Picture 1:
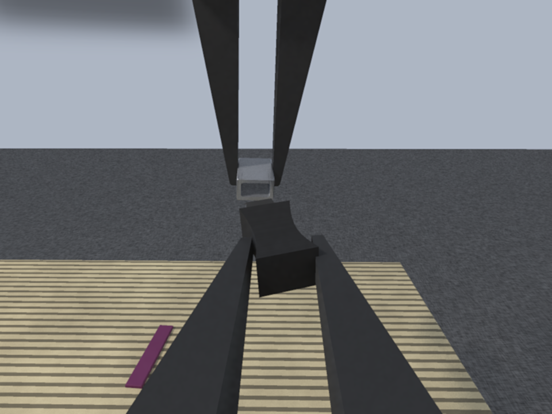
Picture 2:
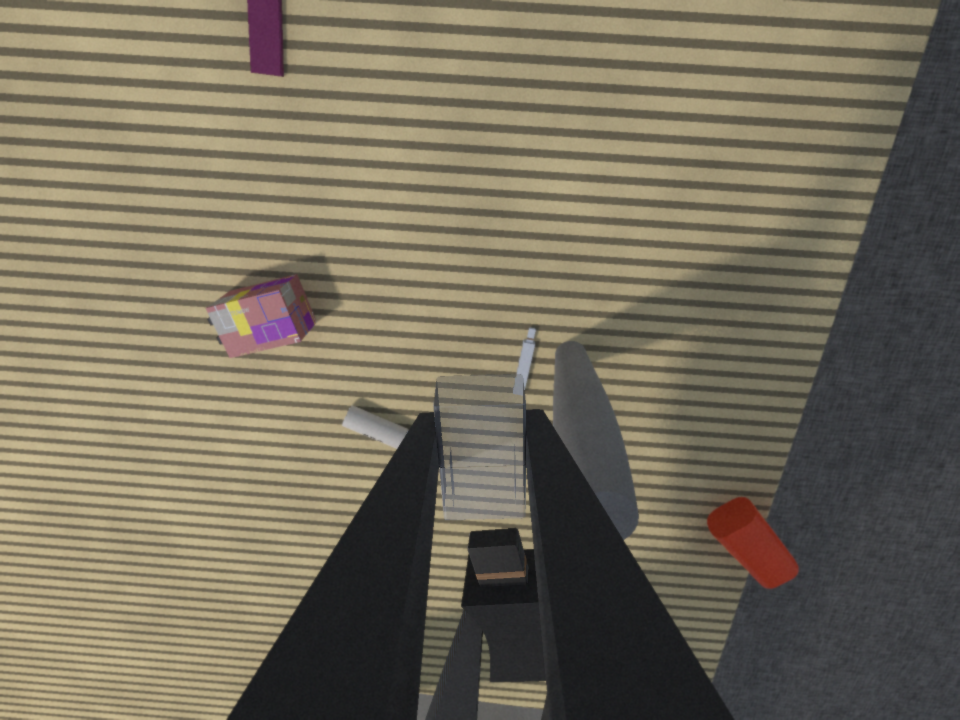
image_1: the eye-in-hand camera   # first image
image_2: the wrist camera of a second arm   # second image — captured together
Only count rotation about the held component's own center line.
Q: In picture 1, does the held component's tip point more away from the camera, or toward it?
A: Away

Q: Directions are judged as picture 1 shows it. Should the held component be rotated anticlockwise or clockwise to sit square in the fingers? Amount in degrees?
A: 0°

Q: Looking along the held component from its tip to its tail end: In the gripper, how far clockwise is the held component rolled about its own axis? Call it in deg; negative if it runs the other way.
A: 0
